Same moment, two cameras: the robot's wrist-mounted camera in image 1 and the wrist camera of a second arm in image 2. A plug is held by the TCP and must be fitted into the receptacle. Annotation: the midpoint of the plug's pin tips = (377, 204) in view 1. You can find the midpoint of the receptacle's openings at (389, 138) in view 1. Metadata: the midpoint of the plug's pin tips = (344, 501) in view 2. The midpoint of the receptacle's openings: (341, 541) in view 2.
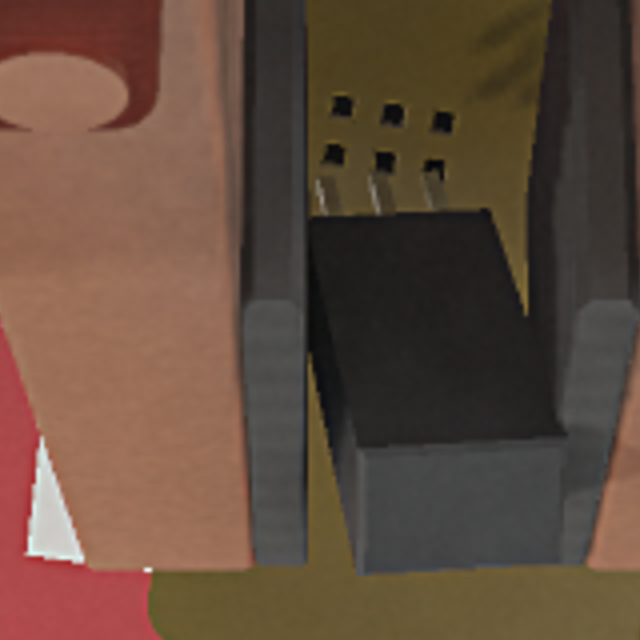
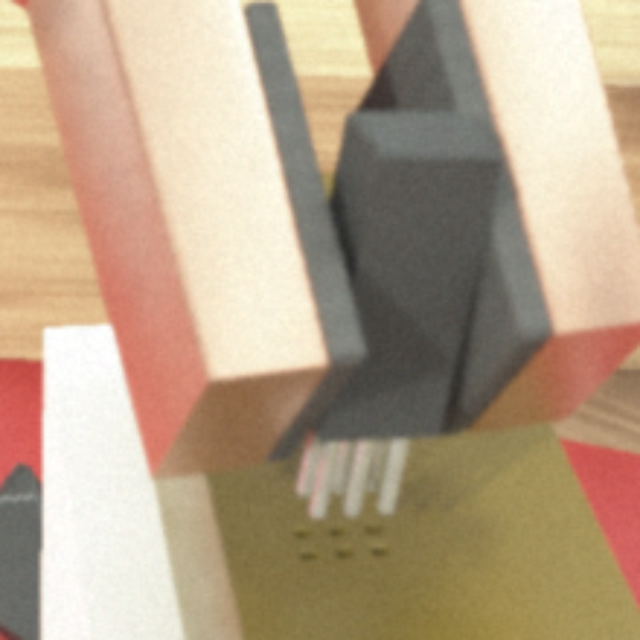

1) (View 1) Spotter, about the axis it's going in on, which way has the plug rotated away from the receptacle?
Counterclockwise

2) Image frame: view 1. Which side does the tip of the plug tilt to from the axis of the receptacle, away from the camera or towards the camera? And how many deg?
Towards, 1.5°

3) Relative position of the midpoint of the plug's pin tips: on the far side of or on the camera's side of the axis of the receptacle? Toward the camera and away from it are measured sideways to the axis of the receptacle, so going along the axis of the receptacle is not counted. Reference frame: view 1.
Far side

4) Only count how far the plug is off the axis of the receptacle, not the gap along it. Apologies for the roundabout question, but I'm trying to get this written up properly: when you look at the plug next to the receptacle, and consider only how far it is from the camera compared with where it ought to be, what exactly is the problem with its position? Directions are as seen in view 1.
It's too far from the camera

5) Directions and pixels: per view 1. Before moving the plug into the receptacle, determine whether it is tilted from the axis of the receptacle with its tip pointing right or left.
Left

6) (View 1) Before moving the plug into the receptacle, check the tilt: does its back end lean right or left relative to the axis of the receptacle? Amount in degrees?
Right, 6.4°

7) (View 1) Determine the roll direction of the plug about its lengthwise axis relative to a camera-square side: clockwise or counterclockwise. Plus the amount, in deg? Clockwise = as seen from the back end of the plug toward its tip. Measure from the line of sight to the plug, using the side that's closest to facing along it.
Clockwise, 14.8°

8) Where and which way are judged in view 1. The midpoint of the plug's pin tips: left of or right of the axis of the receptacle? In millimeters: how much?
Left, 0.7 mm

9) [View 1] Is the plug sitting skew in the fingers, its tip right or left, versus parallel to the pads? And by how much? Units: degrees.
Left, 6.2°
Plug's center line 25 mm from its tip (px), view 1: (449, 466)
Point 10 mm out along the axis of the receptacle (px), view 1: (392, 225)
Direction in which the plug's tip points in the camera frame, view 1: [-0.11, -0.60, 0.79]
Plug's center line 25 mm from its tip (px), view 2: (414, 181)
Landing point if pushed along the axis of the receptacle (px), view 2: (340, 554)
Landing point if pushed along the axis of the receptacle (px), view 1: (376, 166)

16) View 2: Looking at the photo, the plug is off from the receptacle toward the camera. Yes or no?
Yes
